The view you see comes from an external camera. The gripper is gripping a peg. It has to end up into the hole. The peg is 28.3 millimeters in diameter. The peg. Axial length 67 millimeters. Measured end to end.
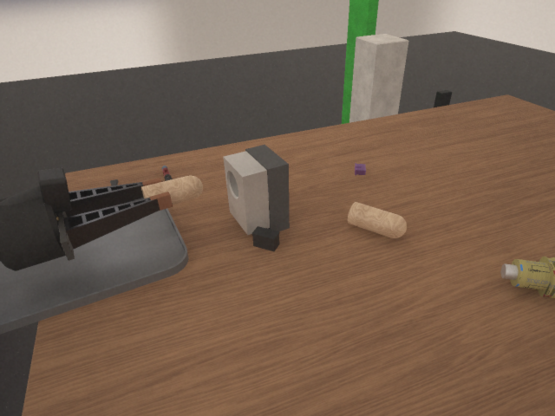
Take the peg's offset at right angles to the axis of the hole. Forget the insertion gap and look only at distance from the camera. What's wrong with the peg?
Too far from the camera.
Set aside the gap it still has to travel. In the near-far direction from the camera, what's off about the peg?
It's too far from the camera.
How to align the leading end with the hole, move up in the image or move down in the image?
Down
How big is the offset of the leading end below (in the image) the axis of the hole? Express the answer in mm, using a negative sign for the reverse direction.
-9.6
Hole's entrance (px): (232, 184)
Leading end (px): (202, 184)
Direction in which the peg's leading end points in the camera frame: [0.90, -0.26, 0.35]
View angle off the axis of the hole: 74 deg
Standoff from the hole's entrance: 29.8 mm
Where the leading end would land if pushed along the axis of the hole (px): (225, 178)
